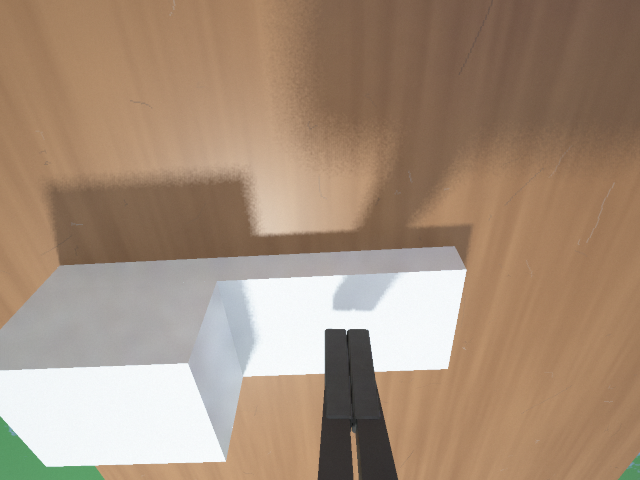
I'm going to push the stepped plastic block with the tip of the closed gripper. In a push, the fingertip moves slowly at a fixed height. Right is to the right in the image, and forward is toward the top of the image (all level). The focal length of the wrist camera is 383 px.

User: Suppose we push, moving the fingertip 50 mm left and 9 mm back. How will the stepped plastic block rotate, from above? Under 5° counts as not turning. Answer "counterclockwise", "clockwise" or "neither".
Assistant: neither

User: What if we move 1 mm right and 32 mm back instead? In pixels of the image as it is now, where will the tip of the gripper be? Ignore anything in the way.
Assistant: (345, 394)
